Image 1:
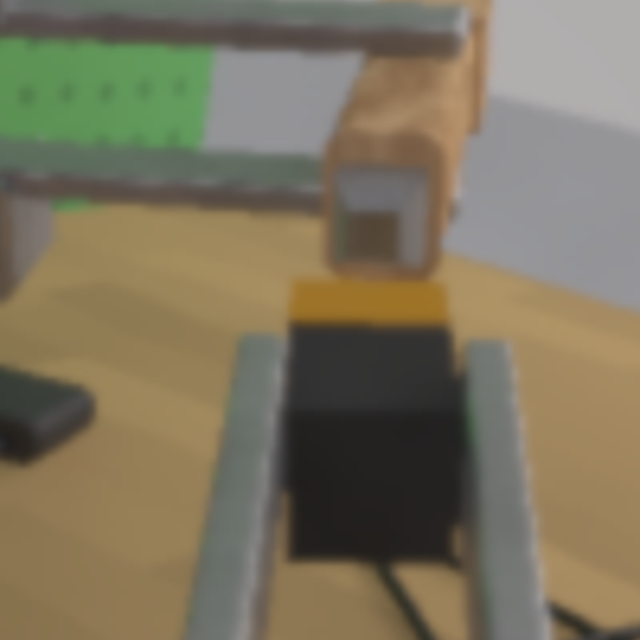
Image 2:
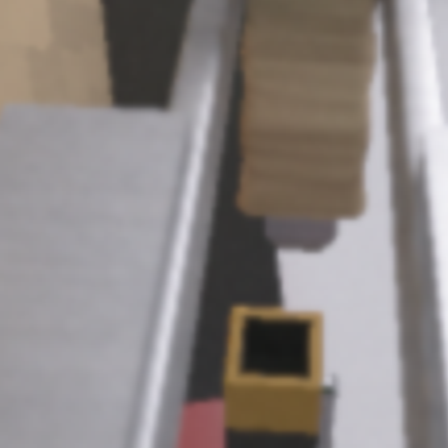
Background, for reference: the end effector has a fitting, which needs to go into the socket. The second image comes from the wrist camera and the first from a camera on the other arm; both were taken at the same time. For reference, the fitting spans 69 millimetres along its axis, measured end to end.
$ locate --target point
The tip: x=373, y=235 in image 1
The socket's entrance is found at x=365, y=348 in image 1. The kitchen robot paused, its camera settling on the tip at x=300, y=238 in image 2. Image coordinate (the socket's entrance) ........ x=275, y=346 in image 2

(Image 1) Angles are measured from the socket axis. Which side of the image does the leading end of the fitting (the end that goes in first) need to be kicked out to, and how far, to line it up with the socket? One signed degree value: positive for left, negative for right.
-8°
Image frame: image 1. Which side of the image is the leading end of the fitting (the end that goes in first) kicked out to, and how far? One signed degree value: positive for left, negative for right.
8°
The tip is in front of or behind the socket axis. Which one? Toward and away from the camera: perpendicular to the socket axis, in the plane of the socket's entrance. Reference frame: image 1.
In front
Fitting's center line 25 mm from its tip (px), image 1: x=400, y=150
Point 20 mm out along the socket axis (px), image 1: x=360, y=257
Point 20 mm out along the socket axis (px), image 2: x=279, y=238
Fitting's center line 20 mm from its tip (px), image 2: x=307, y=100
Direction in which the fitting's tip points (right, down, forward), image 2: [-0.03, 0.91, 0.42]
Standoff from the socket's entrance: 19 mm
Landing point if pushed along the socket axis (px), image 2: x=295, y=340
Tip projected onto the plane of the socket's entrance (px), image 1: x=379, y=320
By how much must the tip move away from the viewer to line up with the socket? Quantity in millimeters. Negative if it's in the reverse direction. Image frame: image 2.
-1
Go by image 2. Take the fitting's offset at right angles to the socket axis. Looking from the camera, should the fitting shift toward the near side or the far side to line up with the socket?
Near side
